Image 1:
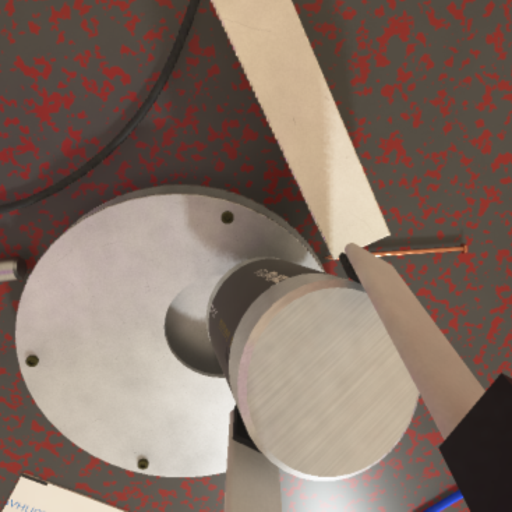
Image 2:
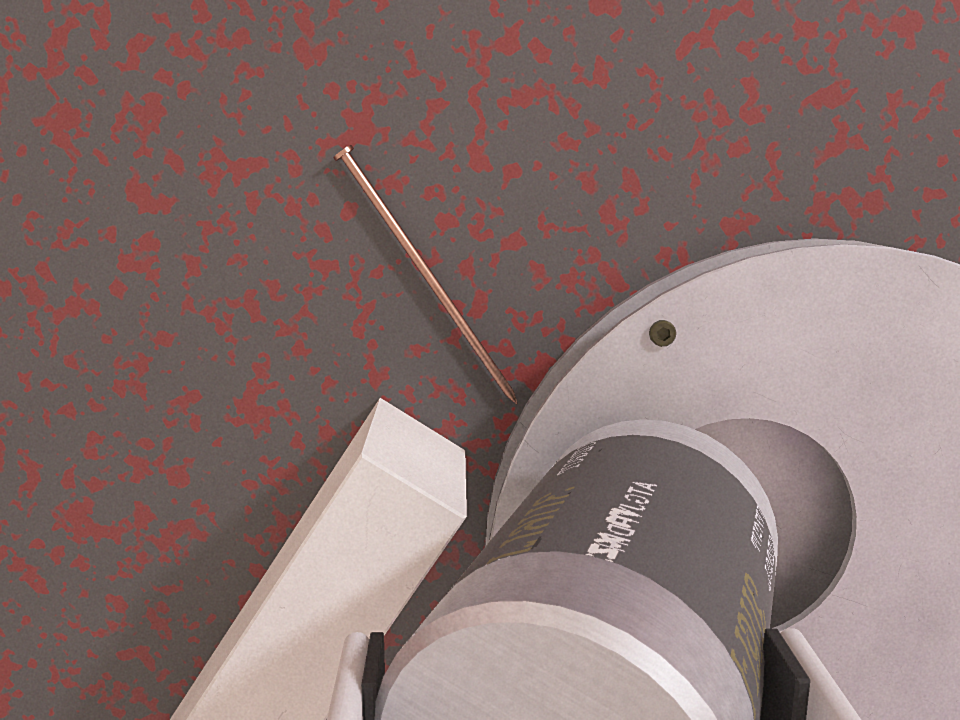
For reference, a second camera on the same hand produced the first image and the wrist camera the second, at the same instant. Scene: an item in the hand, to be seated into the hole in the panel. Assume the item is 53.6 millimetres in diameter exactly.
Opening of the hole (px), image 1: (223, 328)
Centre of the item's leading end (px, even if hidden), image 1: (263, 314)
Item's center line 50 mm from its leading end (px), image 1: (294, 343)
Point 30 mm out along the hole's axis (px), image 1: (220, 366)
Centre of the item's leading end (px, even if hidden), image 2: (654, 530)
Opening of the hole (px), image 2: (737, 533)
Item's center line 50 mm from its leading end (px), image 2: (605, 643)
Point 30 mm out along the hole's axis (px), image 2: (780, 589)
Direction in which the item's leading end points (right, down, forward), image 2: [0.35, -0.23, 0.91]
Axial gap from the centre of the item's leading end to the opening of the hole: 16.2 mm
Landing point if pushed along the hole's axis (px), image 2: (639, 503)
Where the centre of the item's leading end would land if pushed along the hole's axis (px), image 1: (261, 297)
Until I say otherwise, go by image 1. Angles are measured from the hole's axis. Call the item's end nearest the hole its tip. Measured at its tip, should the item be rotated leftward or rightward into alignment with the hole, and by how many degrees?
Rightward, 10.0°
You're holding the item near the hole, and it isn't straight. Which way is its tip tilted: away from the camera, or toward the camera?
away
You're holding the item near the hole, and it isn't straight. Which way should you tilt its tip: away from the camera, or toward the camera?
toward
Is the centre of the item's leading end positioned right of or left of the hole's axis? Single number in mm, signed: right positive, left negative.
19.7
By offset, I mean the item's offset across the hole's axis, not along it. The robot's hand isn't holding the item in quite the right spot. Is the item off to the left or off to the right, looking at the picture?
It's off to the right.
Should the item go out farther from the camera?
Yes
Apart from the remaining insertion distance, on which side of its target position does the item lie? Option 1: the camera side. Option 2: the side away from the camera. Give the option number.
1
